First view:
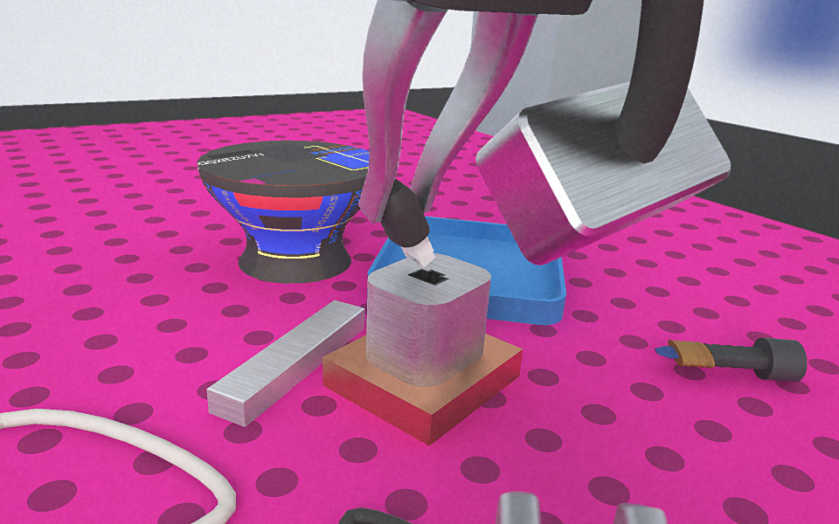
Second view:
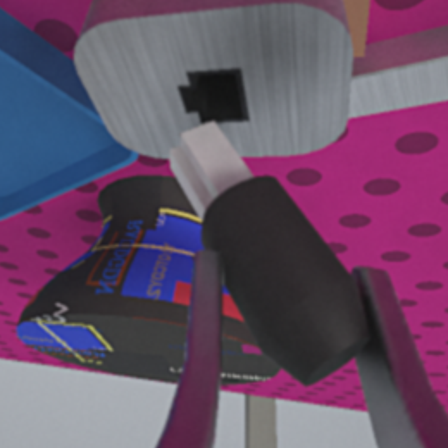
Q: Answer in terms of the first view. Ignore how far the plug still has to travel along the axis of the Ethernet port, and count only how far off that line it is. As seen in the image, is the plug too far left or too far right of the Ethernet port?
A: Too far left

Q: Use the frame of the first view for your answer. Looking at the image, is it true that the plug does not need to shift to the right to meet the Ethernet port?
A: No

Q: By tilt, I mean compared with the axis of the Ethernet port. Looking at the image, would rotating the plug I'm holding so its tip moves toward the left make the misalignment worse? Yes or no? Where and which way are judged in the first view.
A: No

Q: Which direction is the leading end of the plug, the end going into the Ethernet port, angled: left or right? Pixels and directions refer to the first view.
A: right

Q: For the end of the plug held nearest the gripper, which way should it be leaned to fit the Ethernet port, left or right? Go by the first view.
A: right

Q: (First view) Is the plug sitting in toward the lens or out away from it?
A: out

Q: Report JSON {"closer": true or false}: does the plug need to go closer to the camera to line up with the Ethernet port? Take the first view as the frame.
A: {"closer": true}

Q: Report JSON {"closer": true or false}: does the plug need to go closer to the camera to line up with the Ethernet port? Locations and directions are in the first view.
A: {"closer": true}

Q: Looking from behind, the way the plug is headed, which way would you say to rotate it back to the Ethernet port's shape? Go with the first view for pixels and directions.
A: Counterclockwise.

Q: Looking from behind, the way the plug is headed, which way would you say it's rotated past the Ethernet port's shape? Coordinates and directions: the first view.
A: Clockwise.

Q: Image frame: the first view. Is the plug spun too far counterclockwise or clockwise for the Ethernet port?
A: Clockwise

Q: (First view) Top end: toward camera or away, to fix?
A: away
